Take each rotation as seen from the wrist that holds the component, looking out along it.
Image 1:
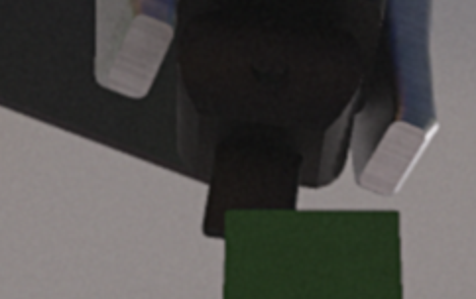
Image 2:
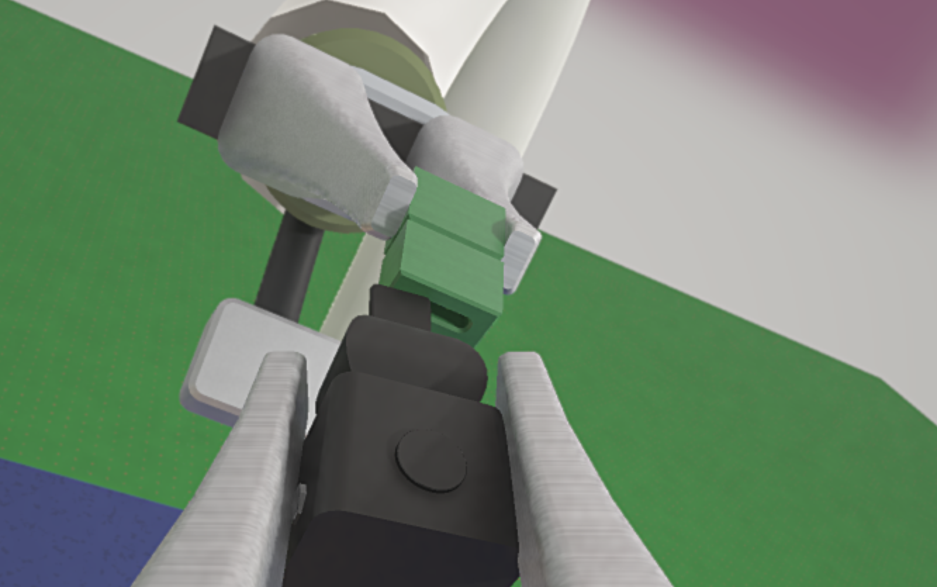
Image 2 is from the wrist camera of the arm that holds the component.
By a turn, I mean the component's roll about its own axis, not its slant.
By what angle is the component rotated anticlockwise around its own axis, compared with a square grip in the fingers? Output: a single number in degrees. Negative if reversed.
-20
